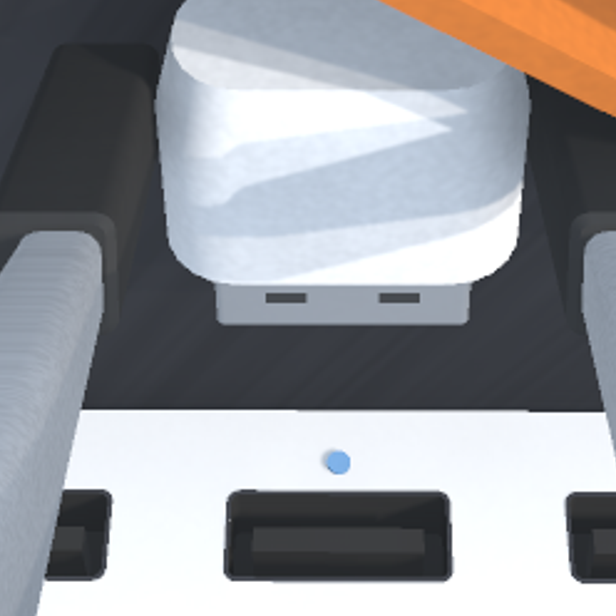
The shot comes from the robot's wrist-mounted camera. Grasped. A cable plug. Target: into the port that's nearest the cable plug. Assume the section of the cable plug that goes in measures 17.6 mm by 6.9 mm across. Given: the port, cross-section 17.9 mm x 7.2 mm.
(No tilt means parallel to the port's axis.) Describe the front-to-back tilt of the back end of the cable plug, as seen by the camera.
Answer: Leaning away from the camera

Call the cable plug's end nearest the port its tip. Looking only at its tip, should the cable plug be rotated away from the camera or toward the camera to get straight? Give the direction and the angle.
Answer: Away from the camera, 5°

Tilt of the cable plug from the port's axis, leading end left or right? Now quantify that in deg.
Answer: 0°

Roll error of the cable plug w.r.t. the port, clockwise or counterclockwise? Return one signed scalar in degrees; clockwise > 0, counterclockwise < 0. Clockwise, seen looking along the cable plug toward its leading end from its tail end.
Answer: 0

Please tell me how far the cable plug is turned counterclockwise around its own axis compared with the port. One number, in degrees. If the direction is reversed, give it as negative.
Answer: 0

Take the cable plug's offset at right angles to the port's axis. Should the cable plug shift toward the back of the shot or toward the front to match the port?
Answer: Toward the front

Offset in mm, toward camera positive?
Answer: -4.1 mm
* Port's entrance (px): (338, 535)
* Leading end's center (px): (342, 286)
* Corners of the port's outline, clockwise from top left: (231, 494), (445, 495), (448, 578), (227, 577)
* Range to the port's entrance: 16.1 cm
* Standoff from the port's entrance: 30.8 mm
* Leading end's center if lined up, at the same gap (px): (338, 335)
